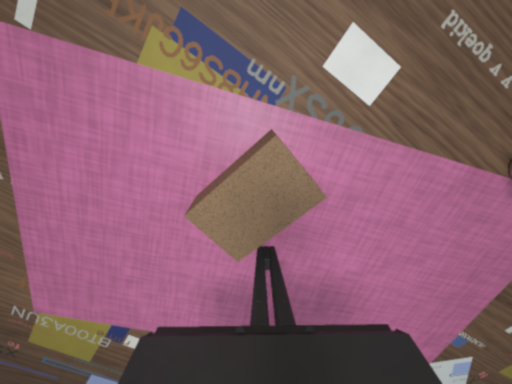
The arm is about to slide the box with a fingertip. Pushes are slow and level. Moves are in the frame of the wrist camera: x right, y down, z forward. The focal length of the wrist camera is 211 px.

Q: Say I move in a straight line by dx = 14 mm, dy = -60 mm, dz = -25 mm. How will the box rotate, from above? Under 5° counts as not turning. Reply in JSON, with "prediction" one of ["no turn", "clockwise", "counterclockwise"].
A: {"prediction": "counterclockwise"}

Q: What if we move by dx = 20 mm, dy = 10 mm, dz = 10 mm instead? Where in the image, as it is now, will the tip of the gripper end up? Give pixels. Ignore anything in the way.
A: [287, 259]

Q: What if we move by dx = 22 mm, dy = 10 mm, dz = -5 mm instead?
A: [293, 265]
